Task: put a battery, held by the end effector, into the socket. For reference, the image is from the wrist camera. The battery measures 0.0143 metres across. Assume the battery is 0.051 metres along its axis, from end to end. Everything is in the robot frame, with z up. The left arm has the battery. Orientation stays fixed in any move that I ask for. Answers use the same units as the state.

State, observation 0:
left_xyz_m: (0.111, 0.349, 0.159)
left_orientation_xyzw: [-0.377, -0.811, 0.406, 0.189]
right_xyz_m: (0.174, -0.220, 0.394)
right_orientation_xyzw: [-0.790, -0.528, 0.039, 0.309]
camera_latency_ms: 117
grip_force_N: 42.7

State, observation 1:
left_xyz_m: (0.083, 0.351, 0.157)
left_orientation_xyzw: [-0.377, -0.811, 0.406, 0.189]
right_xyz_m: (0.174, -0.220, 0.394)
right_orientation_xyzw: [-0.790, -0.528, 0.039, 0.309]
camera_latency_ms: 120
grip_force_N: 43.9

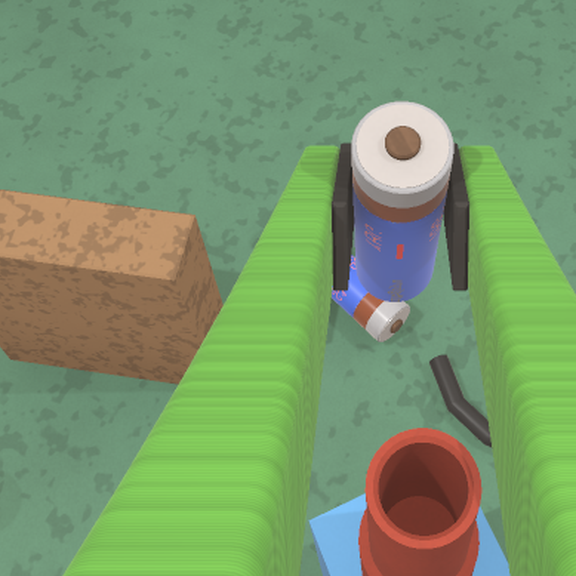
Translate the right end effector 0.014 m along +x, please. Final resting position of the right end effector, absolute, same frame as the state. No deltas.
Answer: (0.188, -0.220, 0.394)
